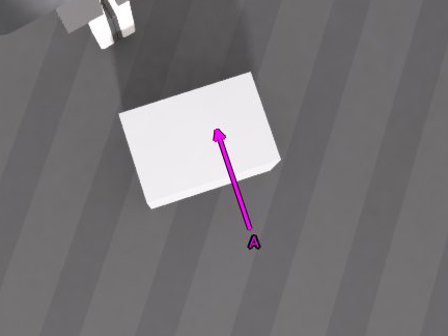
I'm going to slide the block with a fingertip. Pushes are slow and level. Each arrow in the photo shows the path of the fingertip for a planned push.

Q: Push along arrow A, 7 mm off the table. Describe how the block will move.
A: It slides, and turns counterclockwise by about 30° (seen from above).
